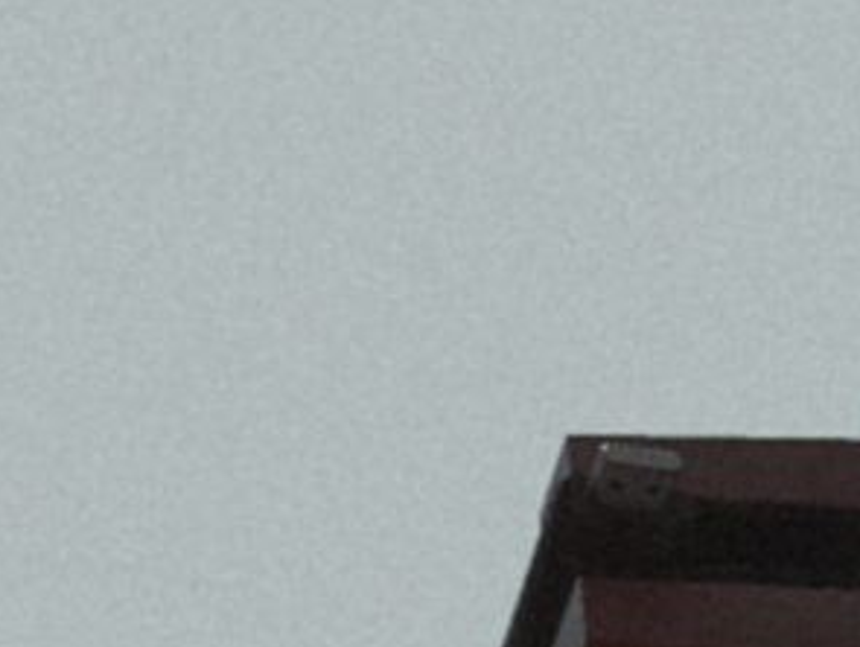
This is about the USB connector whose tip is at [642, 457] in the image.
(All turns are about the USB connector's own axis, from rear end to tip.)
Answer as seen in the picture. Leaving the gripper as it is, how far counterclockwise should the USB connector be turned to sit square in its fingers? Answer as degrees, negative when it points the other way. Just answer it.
6

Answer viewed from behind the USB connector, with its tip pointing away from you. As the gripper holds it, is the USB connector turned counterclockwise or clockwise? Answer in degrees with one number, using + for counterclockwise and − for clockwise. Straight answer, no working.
6
